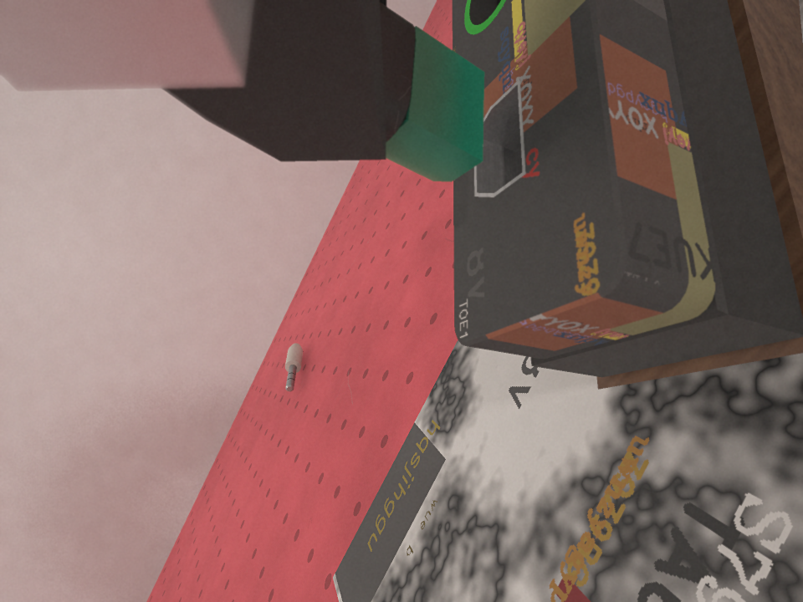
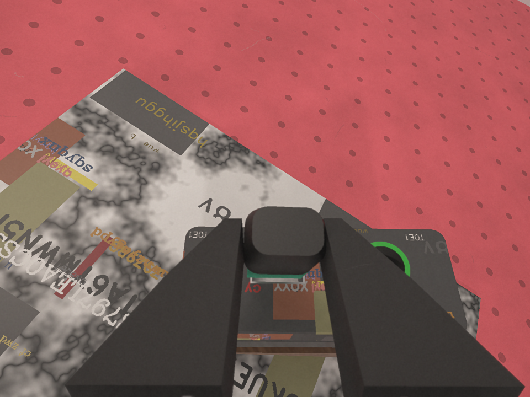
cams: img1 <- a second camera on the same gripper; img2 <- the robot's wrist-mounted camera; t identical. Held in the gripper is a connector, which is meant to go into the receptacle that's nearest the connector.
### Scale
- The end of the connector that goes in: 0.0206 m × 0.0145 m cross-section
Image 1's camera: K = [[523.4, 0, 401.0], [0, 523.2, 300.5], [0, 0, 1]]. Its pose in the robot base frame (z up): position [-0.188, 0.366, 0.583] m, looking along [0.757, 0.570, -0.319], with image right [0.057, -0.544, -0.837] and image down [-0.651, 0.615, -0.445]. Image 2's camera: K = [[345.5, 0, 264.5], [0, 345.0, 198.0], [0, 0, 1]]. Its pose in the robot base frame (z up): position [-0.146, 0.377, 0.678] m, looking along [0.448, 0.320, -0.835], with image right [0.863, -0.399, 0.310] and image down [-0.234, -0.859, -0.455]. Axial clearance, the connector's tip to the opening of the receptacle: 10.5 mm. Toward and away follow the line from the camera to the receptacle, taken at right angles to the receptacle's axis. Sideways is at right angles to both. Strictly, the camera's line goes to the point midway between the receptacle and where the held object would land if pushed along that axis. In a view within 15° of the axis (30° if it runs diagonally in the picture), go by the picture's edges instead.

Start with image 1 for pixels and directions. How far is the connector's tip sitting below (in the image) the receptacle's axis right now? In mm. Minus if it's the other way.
0.5
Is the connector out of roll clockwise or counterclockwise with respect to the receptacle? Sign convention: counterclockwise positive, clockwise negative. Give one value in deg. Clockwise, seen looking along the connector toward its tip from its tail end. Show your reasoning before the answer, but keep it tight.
Across its tip, its midline runs from (435, 152) to (484, 115)
Matched to the receptacle, that would run from (435, 152) to (484, 115)
So it's rolled about 0°
Answer: 0
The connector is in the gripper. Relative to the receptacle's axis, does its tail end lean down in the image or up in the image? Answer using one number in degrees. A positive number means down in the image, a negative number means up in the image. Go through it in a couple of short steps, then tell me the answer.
Tip at (458, 134)
10 mm back along its center line: (418, 111)
If it were straight, that would be at (414, 118)
The difference has a component of 7.2 px up in the image
At about 5.63 px/mm, that's 7.2 / 5.63 = 1.3 mm
Its tail end leans asin(1.3 / 10) = 7° that way, so its tip points down in the image
Answer: -7
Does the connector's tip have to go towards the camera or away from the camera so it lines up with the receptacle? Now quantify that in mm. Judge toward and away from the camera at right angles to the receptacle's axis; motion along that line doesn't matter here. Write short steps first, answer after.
Image 1: tip at (458, 134), receptacle at (497, 146)
Image 2: tip at (273, 259), receptacle at (277, 264)
Let g be the gap along the axis, d the offset away from image 1's camera, and s the offset downward in image 1
s ≈ 0.5 mm
In image 1 it looks 7.8 mm out along the axis: 0.86 g + 0.51 d = 7.8
In image 2 it looks 1.6 mm out along the axis: 0.31 g + 0.8 d + 0.51 s = 1.6
Solving: g = 10.5 mm, d = -2.4 mm
Answer: 2.4 mm away
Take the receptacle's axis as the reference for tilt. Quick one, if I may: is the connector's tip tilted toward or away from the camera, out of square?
Away
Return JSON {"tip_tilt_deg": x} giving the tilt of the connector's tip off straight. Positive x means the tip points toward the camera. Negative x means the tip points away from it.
{"tip_tilt_deg": -4}
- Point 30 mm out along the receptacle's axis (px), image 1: (366, 96)
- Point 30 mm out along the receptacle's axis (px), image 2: (282, 237)
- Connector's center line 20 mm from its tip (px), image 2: (279, 248)
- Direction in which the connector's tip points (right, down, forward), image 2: [-0.07, 0.36, 0.93]
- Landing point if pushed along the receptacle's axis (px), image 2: (272, 267)
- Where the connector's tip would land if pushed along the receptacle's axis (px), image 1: (501, 151)
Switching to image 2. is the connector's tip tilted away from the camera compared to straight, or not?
yes
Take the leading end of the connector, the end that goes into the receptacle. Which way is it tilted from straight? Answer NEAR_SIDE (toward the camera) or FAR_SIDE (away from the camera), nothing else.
FAR_SIDE
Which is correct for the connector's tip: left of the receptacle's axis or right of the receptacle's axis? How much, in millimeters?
1.7 mm left
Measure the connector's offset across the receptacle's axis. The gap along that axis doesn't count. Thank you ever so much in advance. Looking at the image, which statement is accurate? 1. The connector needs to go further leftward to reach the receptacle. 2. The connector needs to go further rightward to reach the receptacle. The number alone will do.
2
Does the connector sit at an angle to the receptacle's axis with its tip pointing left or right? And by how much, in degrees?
4° left
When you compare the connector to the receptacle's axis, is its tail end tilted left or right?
Right
